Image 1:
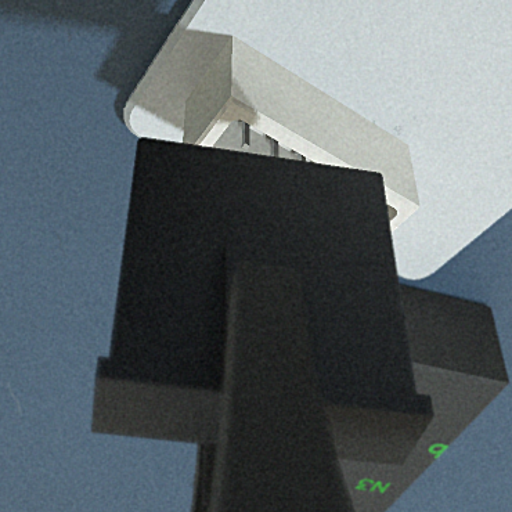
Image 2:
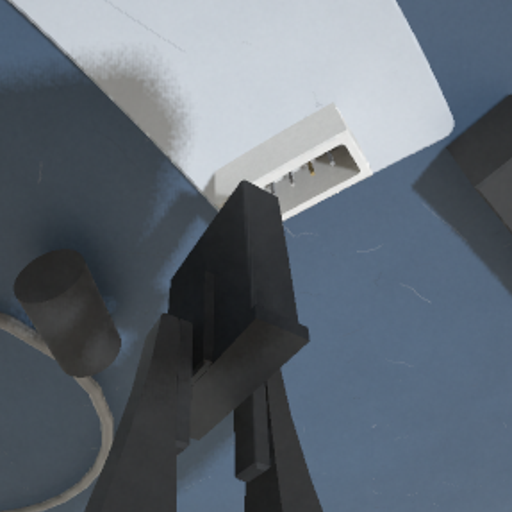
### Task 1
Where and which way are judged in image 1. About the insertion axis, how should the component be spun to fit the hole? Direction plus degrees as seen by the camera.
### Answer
CW 24°
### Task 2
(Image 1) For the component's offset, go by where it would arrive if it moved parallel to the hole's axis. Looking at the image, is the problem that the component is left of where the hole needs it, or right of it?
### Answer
It's left of it.
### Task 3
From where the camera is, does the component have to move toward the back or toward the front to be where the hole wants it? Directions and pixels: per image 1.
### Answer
back
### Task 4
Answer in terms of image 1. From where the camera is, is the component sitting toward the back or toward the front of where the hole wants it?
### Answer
front
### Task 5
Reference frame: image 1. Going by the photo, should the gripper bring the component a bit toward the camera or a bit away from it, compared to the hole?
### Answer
A bit away from the camera, 13 mm.
